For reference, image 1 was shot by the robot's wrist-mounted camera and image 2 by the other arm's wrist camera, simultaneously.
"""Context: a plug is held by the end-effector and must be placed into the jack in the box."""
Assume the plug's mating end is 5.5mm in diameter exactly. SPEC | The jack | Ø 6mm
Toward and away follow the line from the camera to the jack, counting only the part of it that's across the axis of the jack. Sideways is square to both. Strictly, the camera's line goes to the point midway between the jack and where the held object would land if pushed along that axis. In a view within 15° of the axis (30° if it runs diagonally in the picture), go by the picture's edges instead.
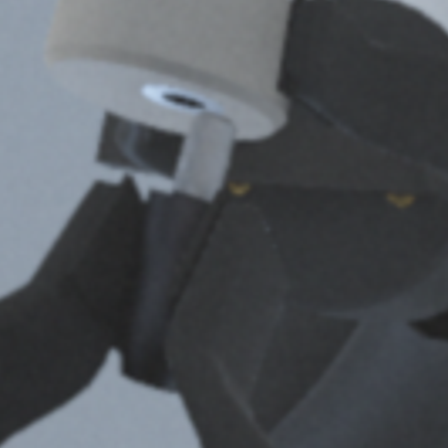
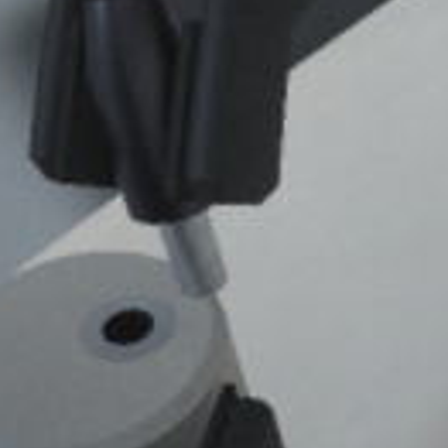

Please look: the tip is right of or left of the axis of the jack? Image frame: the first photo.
Right
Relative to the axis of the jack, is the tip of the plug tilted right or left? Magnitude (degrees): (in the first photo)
7° right
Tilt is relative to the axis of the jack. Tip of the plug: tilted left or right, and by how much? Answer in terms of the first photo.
Right by 7°
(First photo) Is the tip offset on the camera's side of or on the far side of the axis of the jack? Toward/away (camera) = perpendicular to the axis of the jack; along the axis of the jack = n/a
Camera's side
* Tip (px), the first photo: (217, 117)
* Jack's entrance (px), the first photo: (183, 100)
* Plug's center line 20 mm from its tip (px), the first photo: (173, 279)
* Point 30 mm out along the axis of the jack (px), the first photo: (150, 334)
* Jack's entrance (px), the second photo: (127, 326)
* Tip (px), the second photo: (206, 287)
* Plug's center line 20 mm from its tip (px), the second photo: (151, 115)
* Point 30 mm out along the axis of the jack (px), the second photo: (51, 69)
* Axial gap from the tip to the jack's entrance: 3.0 mm
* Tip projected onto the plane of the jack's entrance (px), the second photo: (211, 308)
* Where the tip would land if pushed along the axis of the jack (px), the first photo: (221, 93)
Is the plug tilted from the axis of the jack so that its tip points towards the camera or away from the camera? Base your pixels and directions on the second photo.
Towards
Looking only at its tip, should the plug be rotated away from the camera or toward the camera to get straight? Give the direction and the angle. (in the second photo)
Away from the camera, 6°
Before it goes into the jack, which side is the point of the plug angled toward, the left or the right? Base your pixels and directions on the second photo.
It's angled toward the right.
